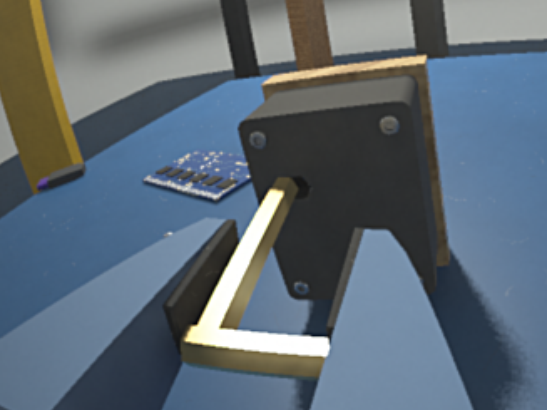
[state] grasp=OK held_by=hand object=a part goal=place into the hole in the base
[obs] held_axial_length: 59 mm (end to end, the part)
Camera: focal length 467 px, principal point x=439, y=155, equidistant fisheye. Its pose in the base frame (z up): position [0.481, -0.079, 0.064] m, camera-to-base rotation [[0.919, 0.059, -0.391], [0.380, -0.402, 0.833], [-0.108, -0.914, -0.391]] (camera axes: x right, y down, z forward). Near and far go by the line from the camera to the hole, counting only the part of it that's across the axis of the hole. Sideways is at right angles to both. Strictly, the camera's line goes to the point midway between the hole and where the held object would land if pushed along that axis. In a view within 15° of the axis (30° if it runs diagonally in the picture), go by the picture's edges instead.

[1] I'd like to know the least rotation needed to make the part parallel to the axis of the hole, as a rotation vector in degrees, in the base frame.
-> [0, 0, -4]
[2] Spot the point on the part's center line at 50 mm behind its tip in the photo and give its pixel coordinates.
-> x=218, y=325
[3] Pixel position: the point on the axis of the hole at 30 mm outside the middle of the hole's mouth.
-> x=257, y=256
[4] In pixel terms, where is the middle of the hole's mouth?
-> x=296, y=189
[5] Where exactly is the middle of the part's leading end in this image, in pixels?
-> x=285, y=187
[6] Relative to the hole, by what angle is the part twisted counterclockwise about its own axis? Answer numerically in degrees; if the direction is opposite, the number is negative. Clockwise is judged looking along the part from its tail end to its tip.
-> -9
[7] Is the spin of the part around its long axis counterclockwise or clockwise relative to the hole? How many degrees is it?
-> clockwise, 9°
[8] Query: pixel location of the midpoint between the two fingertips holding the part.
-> x=296, y=245
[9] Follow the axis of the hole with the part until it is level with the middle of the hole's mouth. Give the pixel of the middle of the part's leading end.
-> x=291, y=179
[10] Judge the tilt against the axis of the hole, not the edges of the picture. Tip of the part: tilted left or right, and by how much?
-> Left by 3°
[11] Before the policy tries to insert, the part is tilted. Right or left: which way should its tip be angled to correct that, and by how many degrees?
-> Right, 3 degrees
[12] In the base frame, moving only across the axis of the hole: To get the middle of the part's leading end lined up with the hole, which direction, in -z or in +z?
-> -z
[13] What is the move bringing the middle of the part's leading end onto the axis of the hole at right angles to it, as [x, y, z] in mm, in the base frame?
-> [0.8, 0.3, -2.8]
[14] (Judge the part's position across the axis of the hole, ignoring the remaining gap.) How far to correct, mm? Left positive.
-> -2.5 mm
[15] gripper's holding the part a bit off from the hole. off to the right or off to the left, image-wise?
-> to the left
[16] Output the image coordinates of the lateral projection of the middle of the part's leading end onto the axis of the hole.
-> x=291, y=197
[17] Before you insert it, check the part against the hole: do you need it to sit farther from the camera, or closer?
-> Farther
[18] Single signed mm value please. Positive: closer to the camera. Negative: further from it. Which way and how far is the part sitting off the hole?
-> 1.5
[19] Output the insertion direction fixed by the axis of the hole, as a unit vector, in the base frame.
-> [-0.37, 0.93, 0.00]
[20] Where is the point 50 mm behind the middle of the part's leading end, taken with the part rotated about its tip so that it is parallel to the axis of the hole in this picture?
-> x=201, y=326
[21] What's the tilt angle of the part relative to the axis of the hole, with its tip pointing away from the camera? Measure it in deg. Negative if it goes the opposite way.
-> +3
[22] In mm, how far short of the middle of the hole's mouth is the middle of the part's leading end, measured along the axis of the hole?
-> 4.5 mm
